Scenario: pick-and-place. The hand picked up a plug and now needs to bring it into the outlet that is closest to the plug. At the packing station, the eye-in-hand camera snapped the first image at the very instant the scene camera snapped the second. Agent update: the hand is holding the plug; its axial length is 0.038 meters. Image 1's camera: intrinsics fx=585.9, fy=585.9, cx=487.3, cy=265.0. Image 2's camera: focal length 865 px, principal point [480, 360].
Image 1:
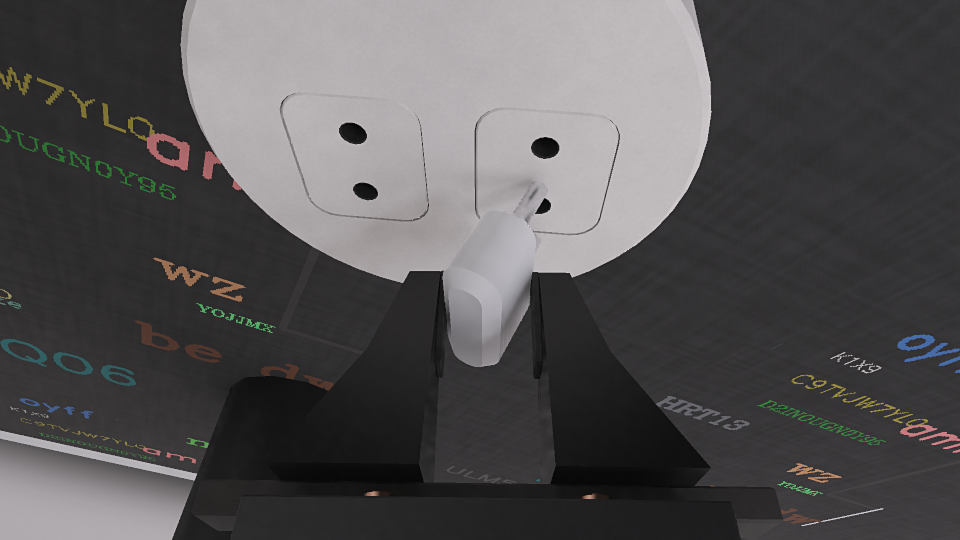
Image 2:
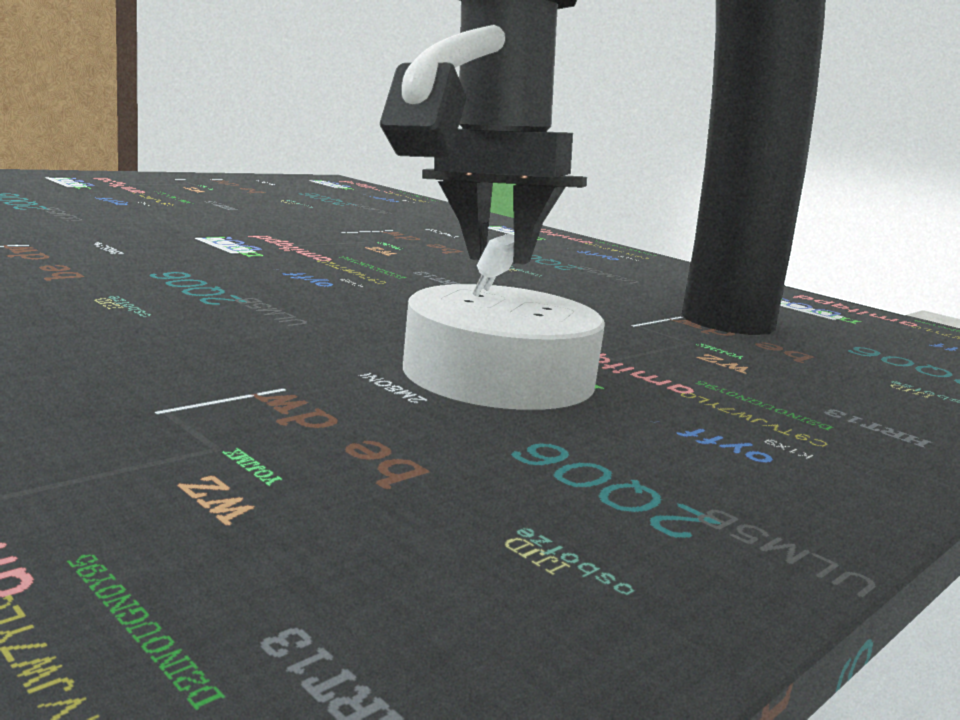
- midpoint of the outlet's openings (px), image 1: [541, 178]
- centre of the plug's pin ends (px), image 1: [537, 213]
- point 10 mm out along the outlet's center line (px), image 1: [539, 209]
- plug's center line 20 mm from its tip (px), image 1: [502, 270]
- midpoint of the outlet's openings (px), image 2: [474, 298]
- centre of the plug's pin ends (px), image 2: [480, 292]
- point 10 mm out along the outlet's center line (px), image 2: [475, 282]
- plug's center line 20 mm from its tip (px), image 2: [494, 264]
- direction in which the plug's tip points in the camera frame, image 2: [-0.44, 0.81, 0.39]
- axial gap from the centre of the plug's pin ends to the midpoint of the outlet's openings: 2.0 mm
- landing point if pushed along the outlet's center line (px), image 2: [480, 295]
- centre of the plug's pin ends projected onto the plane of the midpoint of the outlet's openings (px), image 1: [537, 207]

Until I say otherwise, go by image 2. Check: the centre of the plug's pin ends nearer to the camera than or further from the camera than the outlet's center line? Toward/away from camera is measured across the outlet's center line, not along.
further

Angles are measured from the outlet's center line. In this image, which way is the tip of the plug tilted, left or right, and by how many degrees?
Left, 20 degrees

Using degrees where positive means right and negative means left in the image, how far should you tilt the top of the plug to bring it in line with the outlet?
-20°

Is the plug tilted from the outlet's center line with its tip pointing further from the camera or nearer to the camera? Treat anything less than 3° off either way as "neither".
further

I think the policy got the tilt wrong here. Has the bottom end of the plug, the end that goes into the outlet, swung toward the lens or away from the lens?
away

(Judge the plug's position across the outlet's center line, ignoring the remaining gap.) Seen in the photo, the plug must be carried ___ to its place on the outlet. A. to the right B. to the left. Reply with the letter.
B

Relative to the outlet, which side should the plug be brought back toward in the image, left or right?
Left
